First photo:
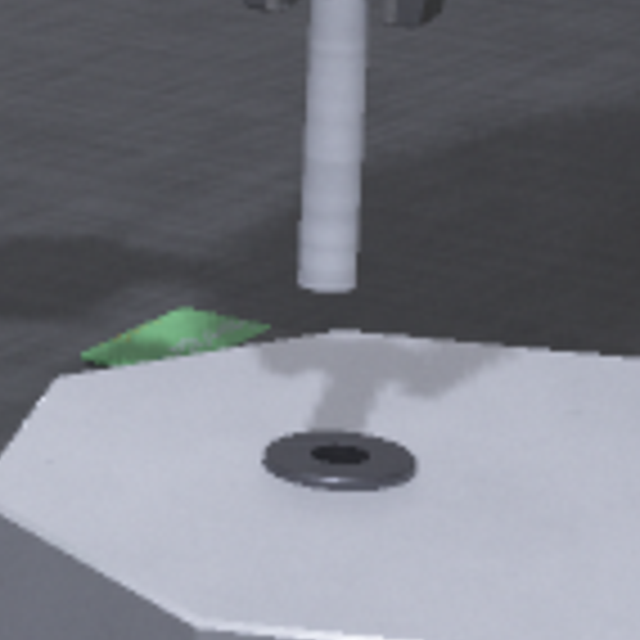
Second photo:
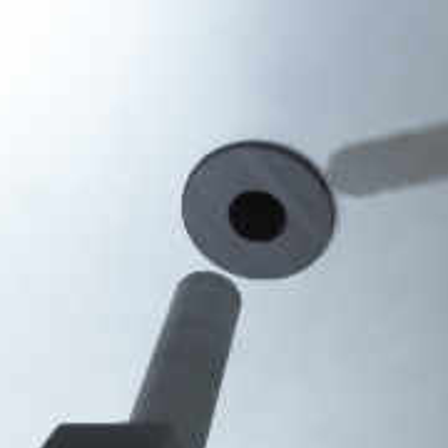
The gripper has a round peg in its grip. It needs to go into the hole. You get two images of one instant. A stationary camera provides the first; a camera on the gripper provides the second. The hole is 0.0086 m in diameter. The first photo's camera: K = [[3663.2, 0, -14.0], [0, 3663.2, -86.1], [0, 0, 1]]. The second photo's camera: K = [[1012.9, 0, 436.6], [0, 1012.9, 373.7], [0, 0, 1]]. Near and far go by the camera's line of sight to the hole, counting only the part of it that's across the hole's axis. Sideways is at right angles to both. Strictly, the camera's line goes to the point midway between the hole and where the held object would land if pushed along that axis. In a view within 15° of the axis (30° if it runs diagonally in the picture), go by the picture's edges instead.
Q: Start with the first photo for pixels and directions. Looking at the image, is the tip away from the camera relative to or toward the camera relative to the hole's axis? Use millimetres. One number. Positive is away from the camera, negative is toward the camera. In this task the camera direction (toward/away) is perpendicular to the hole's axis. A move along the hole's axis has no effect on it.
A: -2
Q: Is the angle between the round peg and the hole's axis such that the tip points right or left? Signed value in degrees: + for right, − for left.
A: 0
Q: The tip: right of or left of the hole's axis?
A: Left
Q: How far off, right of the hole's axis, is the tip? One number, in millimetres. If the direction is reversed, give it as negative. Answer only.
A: -3
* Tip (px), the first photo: [326, 283]
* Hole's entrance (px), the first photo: [340, 454]
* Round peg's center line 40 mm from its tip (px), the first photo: [339, 7]
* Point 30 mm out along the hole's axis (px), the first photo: [349, 252]
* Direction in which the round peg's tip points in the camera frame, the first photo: [-0.03, 0.98, 0.18]
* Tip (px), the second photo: [208, 299]
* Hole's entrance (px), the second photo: [257, 216]
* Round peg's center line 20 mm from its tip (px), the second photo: [177, 399]
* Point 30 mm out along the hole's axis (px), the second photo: [226, 333]
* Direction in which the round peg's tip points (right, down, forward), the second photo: [-0.02, -0.60, 0.80]
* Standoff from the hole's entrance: 26 mm
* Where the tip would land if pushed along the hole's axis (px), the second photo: [237, 202]
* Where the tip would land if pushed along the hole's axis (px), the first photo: [318, 457]
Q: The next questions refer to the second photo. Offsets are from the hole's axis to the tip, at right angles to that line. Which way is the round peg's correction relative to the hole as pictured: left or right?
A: Right
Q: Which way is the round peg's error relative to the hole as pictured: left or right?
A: Left
